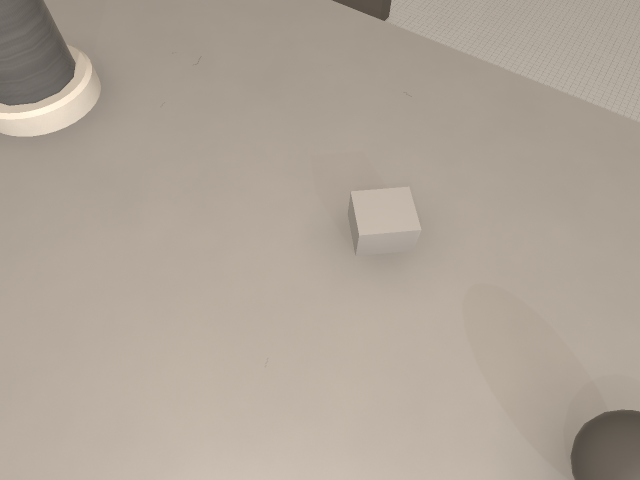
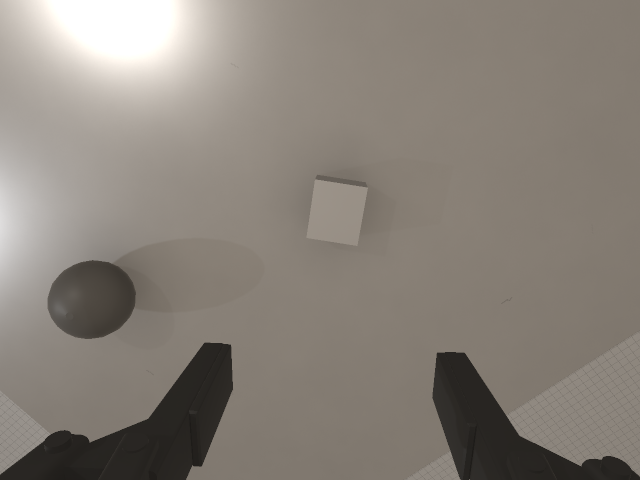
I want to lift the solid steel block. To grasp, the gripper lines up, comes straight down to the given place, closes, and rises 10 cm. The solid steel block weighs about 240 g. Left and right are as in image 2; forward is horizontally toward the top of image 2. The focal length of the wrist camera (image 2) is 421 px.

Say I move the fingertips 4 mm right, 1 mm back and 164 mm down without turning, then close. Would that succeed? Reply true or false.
true
